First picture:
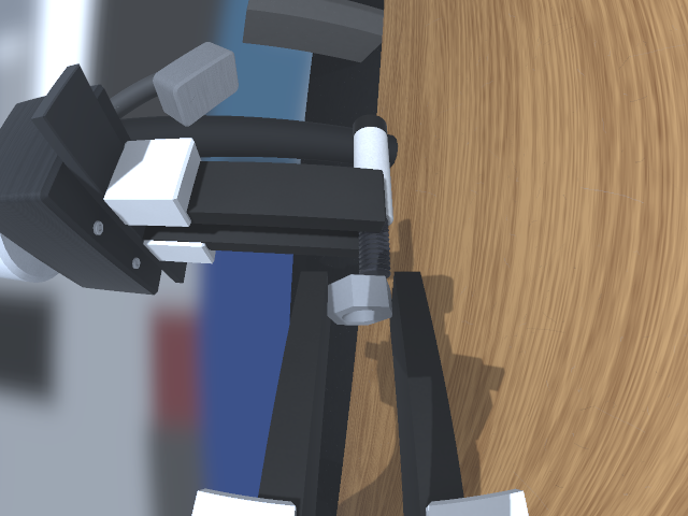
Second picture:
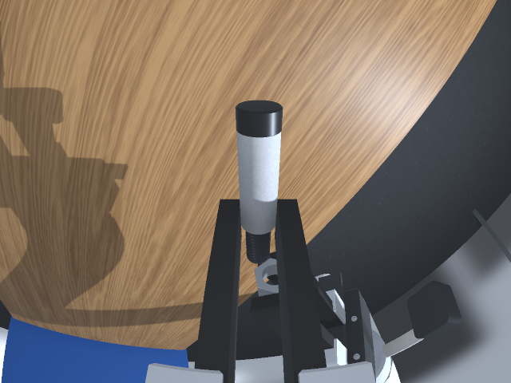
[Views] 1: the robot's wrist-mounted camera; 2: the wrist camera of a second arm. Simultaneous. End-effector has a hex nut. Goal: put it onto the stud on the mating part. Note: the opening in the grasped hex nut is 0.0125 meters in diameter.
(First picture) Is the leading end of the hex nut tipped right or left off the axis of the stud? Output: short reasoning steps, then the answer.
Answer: Leading end at [359, 286]
10 mm back along its center line: [361, 315]
If it were straight, that would be at [359, 316]
The difference has a component of 2.6 px right
At about 3.15 px/mm, that's 2.6 / 3.15 = 0.8 mm
Its back end leans asin(0.8 / 10) = 5° that way, so its leading end points left
=> left
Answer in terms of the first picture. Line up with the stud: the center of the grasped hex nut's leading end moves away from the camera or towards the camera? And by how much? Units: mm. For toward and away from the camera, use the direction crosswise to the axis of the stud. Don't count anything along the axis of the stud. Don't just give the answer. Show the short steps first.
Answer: The first picture: leading end at [359, 286], stud at [374, 275]
The second picture: leading end at [274, 274], stud at [258, 255]
Let g be the gap along the axis, d the offset away from the first picture's camera, and s the offset to the right in the first picture
s ≈ -5.5 mm
In the first picture it looks 3.5 mm out along the axis: 0.94 g + 0.34 d + 0.01 s = 3.5
In the second picture it looks 8.3 mm across the axis (right is positive): -0.99 d + 0.17 s = 8.3
Solving: g = 7.2 mm, d = -9.3 mm
=> away, 9.3 mm
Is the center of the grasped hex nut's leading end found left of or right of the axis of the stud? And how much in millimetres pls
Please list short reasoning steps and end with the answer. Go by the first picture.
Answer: Leading end at [359, 286], stud at [374, 275]
Gap along the axis ≈ 7.2 mm
Pushed straight on, it lands at [359, 266]
Its miss has a component of 15.7 px left
Scale that way ≈ 2.87 px/mm
Offset = 15.7 / 2.87 = 5.5 mm
=> left, 5.5 mm
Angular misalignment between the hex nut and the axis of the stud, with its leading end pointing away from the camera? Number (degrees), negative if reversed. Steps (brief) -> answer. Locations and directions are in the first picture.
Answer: Leading end at [359, 286]
10 mm back along its center line: [361, 315]
If it were straight, that would be at [359, 316]
The difference has a component of 0.5 px towards the camera
At about 0.7 px/mm, that's 0.5 / 0.7 = 0.7 mm
Its back end leans asin(0.7 / 10) = 4° that way, so its leading end points away from the camera
=> +4
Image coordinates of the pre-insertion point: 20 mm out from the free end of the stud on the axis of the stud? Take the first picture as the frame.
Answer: [375, 330]
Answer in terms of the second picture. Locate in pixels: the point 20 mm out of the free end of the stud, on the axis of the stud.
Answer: [257, 277]
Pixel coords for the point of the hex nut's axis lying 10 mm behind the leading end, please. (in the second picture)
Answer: [274, 284]
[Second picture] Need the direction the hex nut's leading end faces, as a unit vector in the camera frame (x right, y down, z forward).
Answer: [-0.09, -0.77, -0.63]
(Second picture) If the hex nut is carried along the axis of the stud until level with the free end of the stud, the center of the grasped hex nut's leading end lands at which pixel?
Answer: [275, 266]
